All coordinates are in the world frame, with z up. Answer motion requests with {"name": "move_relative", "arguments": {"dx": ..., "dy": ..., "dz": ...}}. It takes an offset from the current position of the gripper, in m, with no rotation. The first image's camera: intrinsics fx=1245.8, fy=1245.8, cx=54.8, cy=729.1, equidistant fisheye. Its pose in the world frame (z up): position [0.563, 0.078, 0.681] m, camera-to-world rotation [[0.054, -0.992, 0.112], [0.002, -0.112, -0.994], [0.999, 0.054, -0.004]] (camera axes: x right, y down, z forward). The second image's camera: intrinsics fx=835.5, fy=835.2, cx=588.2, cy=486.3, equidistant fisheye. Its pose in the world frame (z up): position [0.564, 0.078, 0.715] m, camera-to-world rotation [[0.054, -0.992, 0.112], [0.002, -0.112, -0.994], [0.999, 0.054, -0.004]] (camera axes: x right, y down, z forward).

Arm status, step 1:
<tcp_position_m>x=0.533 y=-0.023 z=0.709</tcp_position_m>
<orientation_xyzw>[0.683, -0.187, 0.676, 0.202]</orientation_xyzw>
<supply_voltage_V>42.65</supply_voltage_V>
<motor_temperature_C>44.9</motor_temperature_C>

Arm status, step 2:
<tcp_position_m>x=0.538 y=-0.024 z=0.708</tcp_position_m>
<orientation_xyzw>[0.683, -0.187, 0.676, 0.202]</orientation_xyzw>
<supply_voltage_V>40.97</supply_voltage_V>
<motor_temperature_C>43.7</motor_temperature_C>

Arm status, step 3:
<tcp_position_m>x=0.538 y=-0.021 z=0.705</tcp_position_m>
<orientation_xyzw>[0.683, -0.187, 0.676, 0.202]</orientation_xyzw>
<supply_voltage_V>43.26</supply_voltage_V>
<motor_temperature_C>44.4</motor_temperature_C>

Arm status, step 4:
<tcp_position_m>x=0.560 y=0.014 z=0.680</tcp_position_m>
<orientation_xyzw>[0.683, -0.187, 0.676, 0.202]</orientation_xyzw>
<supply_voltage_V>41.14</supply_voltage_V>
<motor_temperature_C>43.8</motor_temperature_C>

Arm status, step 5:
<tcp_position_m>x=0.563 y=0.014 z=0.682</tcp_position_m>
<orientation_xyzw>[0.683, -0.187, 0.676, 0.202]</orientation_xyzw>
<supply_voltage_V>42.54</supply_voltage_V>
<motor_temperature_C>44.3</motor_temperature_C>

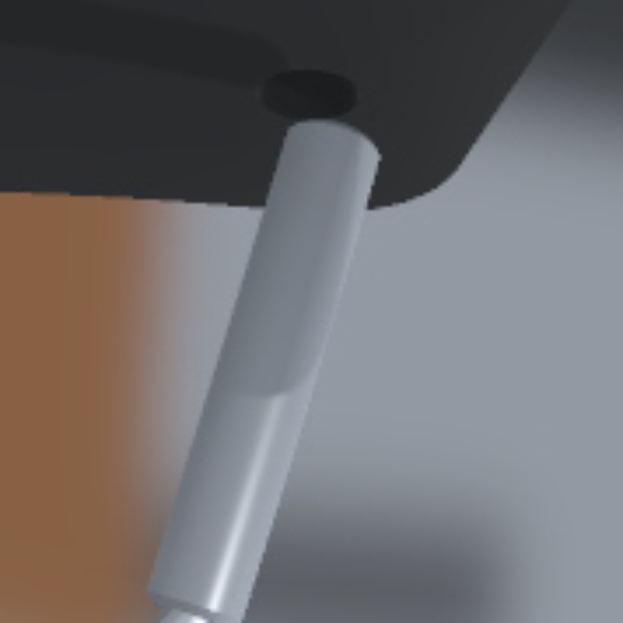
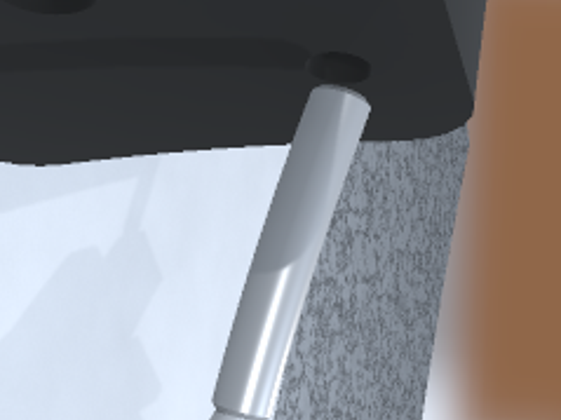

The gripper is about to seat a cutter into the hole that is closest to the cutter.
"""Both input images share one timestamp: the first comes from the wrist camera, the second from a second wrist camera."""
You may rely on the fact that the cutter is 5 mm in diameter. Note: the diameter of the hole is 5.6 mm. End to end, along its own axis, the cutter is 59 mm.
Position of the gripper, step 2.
x=0.538 y=-0.024 z=0.708
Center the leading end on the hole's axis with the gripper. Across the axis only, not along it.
{"name": "move_relative", "arguments": {"dx": 0.000, "dy": -0.001, "dz": -0.001}}
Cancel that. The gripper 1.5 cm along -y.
{"name": "move_relative", "arguments": {"dx": 0.000, "dy": -0.015, "dz": 0.000}}
